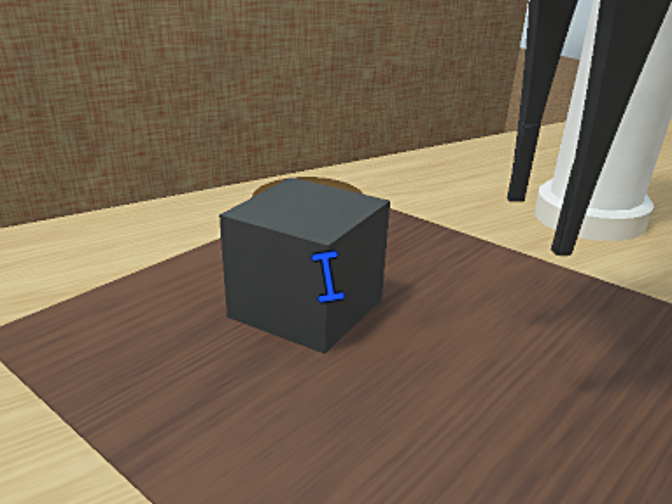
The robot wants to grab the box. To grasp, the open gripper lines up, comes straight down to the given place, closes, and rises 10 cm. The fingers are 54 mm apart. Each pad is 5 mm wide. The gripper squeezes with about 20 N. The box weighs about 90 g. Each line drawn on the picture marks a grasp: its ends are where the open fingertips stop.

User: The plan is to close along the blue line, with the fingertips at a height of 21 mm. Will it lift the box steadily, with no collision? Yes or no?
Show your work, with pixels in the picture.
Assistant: Open fingertips: (324, 255) and (331, 297)
Way in: a finger hits the box at (327, 223).
Answer: No
